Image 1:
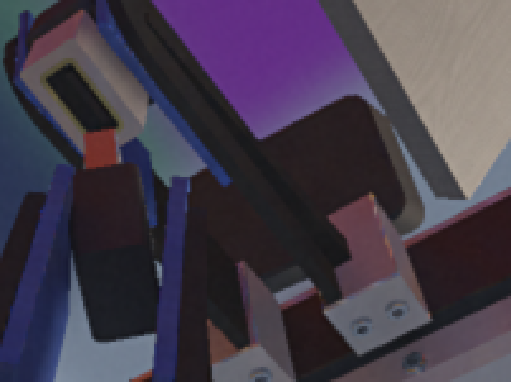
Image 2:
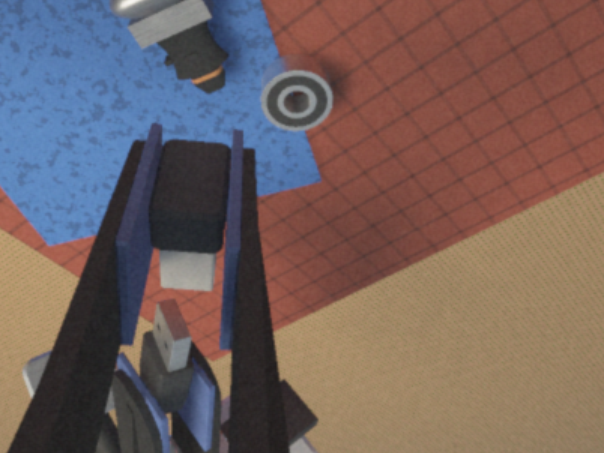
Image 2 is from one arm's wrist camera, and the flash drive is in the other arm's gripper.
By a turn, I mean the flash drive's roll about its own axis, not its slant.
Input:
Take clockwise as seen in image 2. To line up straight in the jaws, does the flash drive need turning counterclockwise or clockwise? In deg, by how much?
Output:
Counterclockwise, 13 degrees

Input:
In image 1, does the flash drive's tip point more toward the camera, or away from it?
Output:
Away
